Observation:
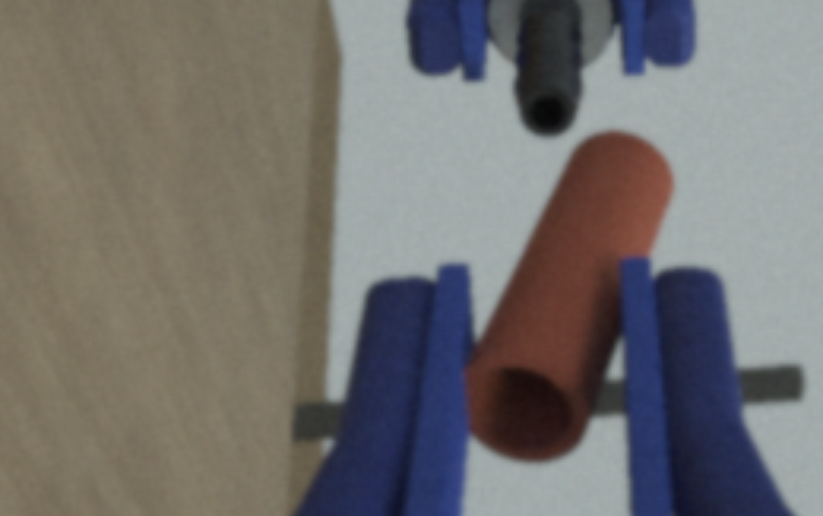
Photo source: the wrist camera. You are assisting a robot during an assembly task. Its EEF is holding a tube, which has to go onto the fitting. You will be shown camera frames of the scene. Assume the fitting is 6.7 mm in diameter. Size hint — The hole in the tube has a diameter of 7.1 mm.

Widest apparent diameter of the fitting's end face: 57 px
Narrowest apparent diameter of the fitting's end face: 51 px
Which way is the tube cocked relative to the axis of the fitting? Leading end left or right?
Right
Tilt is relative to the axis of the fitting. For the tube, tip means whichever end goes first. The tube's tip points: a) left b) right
b
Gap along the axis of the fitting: 12 mm
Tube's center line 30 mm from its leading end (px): [529, 390]
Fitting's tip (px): [547, 112]
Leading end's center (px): [620, 177]
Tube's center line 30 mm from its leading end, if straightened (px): [631, 393]
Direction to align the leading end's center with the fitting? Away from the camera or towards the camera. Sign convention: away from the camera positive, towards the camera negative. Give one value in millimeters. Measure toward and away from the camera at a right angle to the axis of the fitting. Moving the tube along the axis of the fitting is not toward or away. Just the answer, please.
0
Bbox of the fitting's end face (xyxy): [519, 87, 576, 138]
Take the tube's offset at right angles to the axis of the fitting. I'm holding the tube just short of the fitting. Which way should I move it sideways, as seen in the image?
Left.
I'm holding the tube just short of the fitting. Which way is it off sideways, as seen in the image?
Right.
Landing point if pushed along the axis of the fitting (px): [617, 114]
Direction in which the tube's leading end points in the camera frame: [0.18, -0.50, 0.85]
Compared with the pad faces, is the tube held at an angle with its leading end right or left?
Right
